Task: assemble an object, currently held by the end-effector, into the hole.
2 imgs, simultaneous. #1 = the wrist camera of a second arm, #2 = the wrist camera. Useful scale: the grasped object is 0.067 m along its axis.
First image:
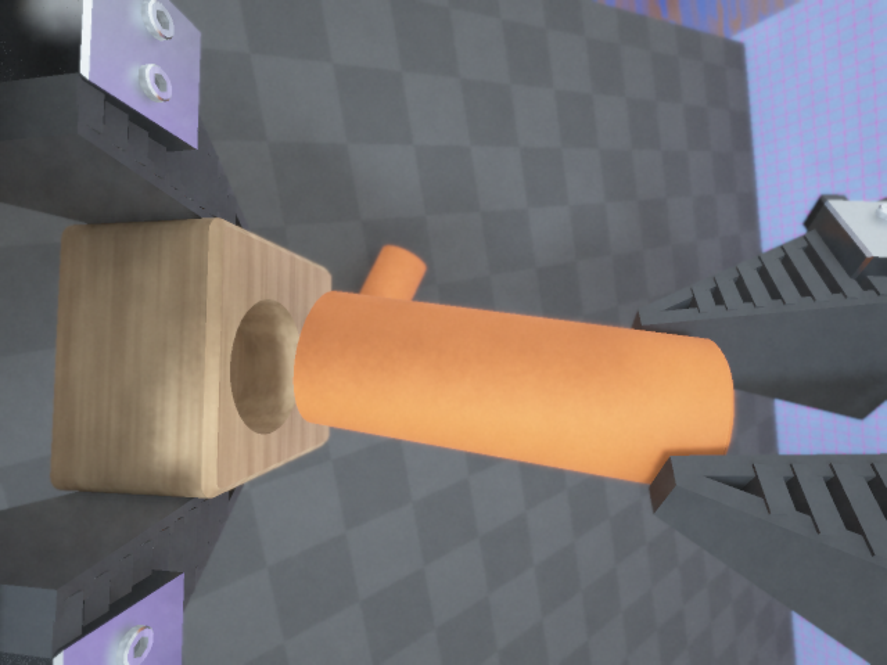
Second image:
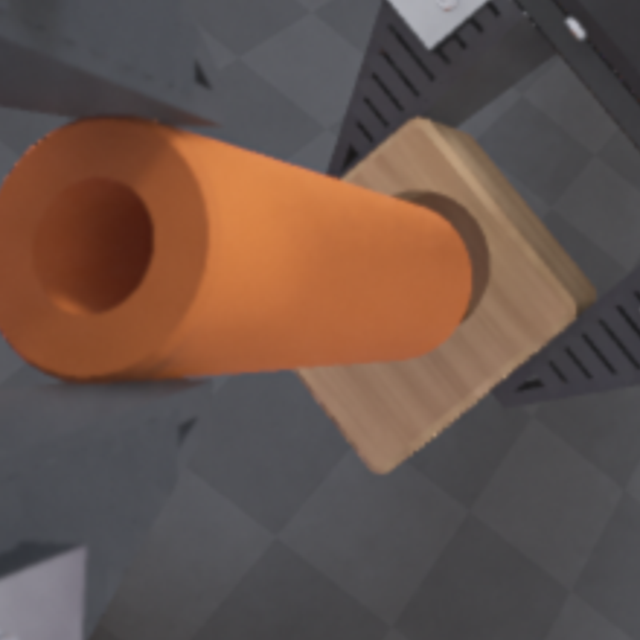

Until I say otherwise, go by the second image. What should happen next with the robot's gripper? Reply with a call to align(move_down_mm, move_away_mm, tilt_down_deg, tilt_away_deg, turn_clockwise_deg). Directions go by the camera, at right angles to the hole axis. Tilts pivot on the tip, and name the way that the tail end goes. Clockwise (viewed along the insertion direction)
align(-2.3, -0.3, 8, -3, 0)
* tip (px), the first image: (327, 356)
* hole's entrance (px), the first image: (271, 366)
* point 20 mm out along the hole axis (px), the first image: (370, 366)
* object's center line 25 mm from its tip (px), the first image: (453, 376)
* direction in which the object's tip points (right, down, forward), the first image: [-0.98, -0.14, 0.16]
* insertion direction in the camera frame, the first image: [-0.99, 0.01, 0.15]
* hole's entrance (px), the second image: (418, 263)
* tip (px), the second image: (397, 281)
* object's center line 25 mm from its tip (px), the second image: (320, 272)
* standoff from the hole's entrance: 10.8 mm
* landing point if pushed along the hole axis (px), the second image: (418, 277)
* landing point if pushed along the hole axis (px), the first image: (275, 356)
